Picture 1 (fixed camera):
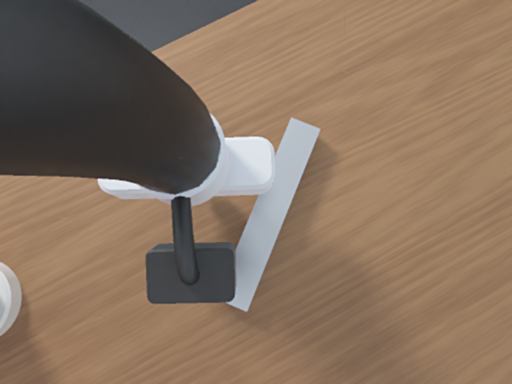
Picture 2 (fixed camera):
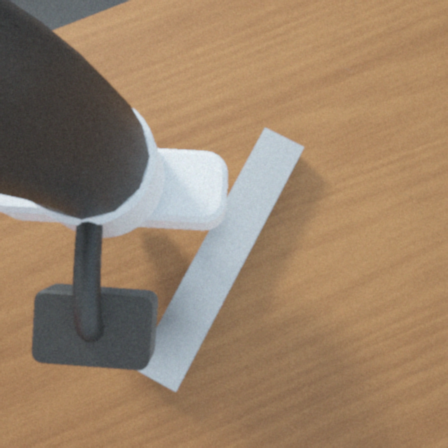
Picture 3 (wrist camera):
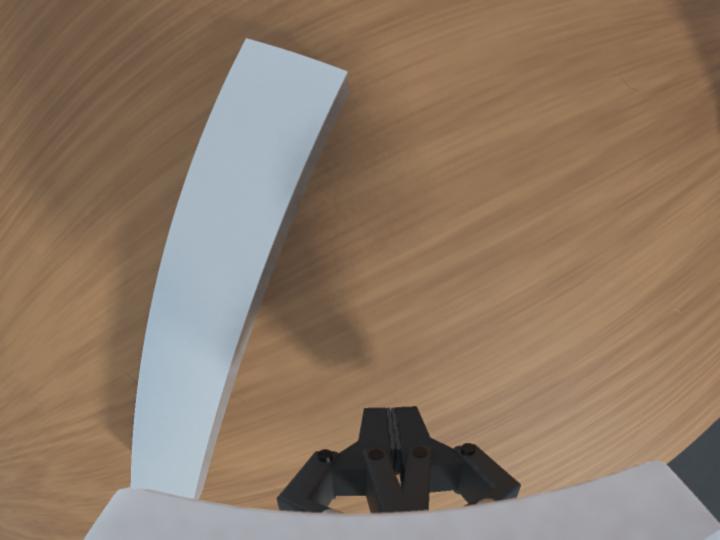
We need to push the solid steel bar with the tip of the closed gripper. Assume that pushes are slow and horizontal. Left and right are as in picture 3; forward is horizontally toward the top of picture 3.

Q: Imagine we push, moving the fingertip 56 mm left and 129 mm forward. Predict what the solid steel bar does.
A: It slides, and turns counterclockwise by about 20° (seen from above).

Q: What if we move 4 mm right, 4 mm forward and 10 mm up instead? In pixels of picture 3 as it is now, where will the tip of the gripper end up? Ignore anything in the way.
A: [403, 427]
